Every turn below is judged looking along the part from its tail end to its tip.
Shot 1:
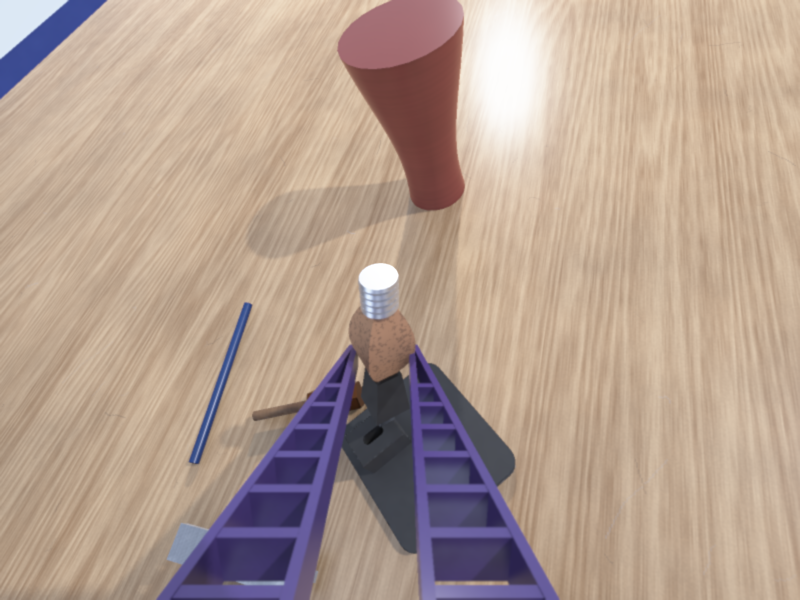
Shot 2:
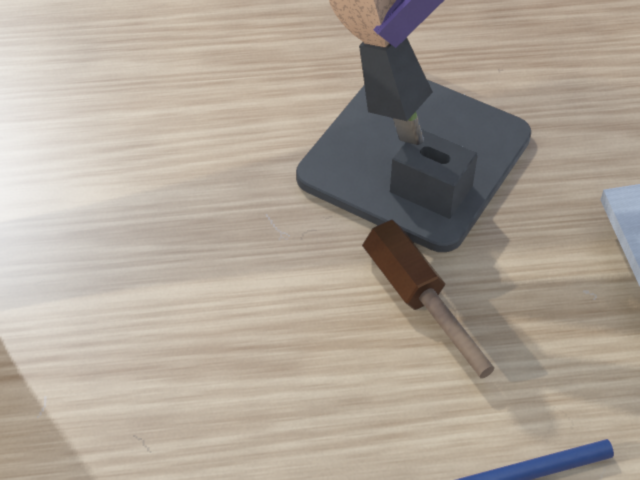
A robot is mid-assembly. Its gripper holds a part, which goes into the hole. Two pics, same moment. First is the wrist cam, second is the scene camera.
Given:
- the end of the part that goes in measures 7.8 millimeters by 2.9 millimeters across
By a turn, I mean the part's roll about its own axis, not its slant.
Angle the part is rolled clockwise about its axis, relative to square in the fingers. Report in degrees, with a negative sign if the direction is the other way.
-30

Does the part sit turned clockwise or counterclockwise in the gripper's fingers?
Counterclockwise

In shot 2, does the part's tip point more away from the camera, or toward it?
Away
